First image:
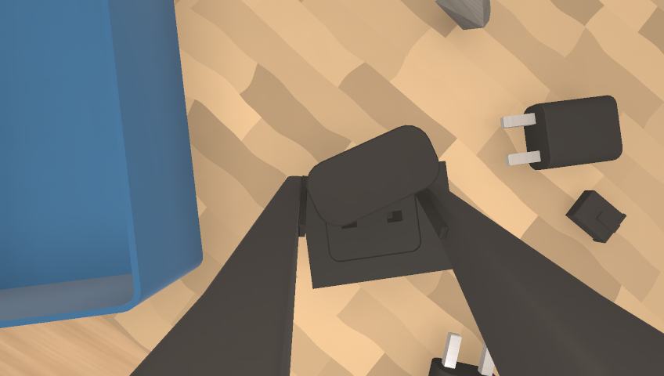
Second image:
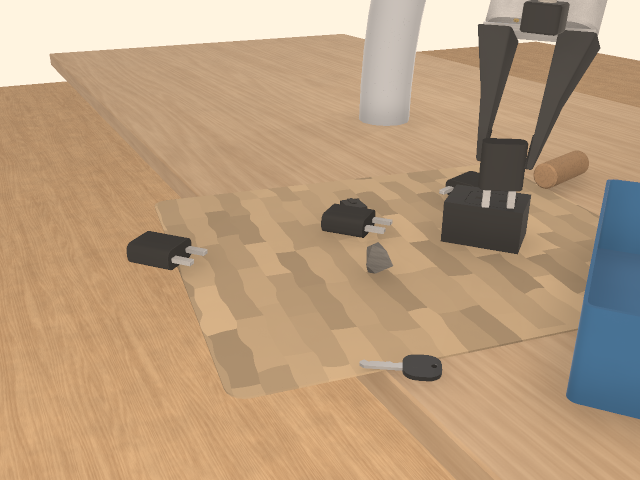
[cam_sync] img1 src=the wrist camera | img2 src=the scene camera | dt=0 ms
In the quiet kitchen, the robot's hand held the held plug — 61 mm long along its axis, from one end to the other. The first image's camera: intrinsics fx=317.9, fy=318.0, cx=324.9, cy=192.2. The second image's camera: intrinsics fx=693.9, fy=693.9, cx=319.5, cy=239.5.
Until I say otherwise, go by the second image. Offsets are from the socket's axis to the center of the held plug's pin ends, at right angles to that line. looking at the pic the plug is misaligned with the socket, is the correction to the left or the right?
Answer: to the left

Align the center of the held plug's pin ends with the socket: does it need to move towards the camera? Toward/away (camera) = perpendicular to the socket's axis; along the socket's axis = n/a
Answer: No

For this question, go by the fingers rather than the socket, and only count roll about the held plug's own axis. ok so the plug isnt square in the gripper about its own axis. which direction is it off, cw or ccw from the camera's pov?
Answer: ccw

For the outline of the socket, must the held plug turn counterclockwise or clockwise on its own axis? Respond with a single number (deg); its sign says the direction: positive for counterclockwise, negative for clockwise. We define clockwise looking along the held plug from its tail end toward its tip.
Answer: -17.2

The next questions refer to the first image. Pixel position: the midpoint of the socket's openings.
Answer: (371, 219)

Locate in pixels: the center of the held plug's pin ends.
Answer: (348, 183)

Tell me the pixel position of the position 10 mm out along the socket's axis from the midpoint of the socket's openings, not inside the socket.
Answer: (376, 221)

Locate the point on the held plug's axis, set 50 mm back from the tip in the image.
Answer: (367, 177)

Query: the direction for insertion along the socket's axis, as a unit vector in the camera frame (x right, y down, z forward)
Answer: [-0.04, 0.01, 1.00]

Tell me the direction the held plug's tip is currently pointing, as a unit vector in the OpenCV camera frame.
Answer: [-0.04, 0.01, 1.00]

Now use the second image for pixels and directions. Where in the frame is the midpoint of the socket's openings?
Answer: (491, 199)

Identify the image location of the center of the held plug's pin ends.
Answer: (497, 207)

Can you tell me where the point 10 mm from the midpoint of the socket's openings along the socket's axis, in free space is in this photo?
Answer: (492, 189)

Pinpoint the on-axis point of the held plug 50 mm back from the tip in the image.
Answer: (503, 153)

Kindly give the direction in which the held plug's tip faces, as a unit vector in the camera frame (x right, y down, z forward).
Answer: [-0.01, 0.91, 0.41]

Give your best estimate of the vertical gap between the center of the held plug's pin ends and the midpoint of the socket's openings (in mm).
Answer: 0.2 mm

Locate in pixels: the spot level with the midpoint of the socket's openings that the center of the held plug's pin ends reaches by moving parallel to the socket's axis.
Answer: (497, 207)

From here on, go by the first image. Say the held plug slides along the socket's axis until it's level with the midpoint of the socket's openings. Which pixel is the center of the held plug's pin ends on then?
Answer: (348, 183)

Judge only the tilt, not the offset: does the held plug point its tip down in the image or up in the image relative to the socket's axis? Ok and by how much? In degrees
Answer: 0.0°
